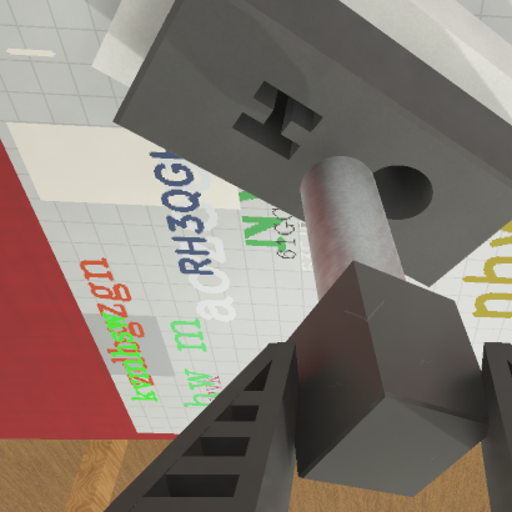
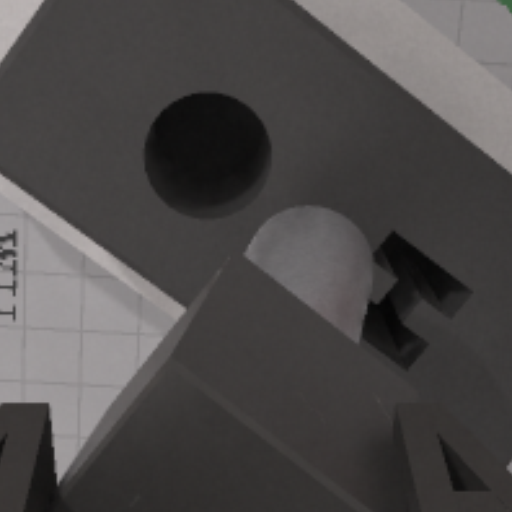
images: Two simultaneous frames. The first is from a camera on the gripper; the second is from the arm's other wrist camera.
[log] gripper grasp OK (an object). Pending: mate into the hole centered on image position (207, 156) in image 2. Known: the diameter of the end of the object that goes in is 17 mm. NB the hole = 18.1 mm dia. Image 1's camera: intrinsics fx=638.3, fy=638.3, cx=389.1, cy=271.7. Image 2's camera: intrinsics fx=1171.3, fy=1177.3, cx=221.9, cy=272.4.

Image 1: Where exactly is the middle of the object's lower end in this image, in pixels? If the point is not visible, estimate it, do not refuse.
(336, 183)

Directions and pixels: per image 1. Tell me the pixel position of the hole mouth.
(397, 193)

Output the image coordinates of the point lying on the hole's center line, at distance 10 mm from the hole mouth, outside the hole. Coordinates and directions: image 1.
(397, 220)

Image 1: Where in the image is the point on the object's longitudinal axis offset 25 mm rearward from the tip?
(353, 255)

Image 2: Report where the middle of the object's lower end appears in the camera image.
(312, 262)

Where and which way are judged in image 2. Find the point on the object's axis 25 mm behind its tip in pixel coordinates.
(284, 332)

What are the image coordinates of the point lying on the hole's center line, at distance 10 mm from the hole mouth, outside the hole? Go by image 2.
(206, 170)

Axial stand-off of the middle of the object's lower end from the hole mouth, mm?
11 mm

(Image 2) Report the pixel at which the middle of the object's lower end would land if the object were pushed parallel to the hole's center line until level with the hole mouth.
(306, 242)

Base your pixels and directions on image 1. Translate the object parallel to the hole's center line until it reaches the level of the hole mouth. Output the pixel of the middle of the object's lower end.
(339, 153)

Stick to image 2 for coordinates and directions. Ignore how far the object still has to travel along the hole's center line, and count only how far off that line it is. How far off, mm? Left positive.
-14 mm

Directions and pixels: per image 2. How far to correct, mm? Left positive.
14 mm

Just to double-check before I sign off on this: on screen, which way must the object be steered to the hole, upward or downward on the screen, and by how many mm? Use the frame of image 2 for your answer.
Upward, 12 mm

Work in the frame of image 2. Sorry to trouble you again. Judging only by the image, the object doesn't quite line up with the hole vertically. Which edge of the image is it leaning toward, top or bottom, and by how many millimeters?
Bottom, 12 mm

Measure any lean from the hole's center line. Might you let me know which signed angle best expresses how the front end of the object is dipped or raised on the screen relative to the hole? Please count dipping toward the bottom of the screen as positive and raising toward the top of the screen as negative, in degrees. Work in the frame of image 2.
-3°

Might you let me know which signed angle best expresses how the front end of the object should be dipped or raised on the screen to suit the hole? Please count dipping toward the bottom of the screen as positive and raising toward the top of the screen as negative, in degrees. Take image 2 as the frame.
+3°

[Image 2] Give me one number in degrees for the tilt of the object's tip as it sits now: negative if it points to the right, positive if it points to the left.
-11°

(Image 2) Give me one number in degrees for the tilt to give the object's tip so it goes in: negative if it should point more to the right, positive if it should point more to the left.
+11°

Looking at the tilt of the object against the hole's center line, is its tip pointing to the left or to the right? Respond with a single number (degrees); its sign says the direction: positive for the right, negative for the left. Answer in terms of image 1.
-11

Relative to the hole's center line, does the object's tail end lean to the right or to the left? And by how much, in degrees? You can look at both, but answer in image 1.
Right, 11°
